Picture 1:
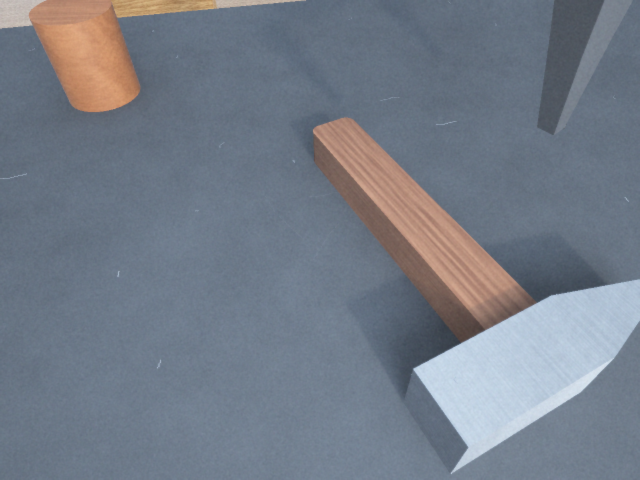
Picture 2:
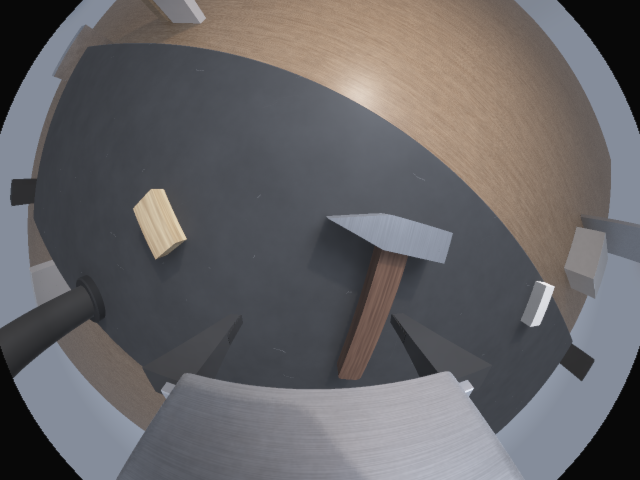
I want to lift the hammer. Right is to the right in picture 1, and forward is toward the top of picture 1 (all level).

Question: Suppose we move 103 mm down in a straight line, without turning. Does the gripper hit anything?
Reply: Yes
